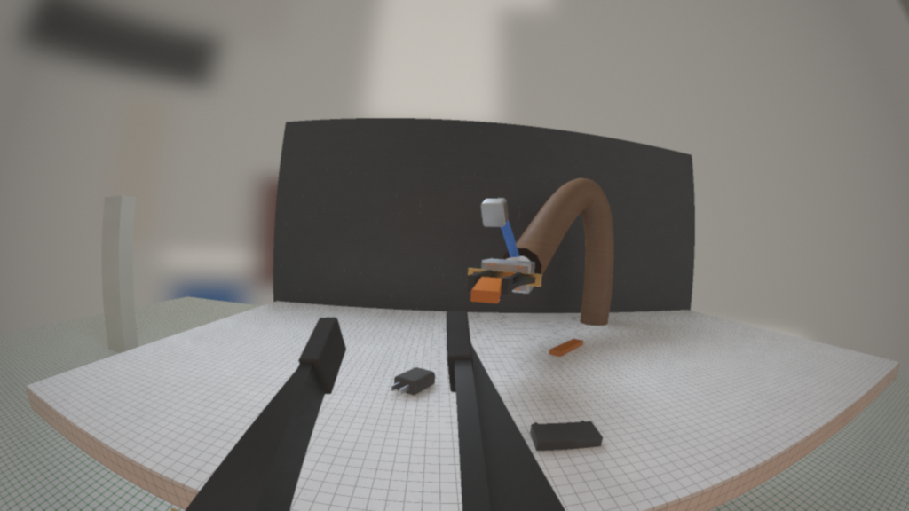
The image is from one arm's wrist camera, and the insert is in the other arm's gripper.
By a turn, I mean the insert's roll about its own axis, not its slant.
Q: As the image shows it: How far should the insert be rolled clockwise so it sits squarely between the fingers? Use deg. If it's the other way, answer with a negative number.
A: 0.0
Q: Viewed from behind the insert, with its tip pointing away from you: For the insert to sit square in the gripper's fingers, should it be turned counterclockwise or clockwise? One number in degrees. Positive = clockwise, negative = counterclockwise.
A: 0.0
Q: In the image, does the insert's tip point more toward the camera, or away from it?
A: Toward
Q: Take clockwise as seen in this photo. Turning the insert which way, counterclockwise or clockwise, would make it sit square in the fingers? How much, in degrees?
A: 0.0°
